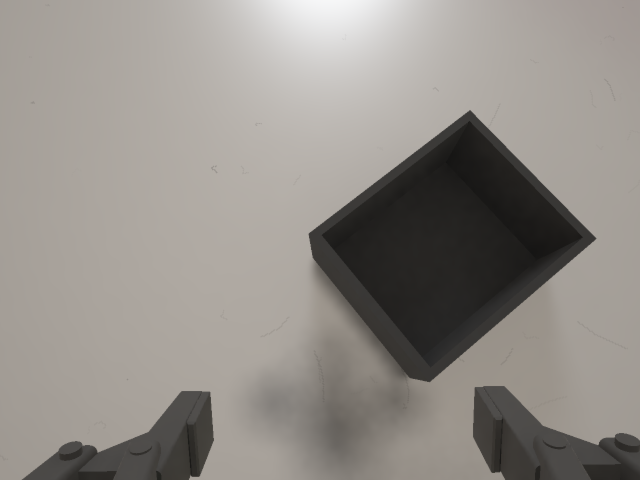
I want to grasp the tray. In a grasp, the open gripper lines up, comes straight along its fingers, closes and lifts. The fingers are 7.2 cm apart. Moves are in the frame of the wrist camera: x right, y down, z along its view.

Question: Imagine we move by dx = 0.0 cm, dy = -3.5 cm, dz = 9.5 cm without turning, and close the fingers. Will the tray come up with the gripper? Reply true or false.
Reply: true
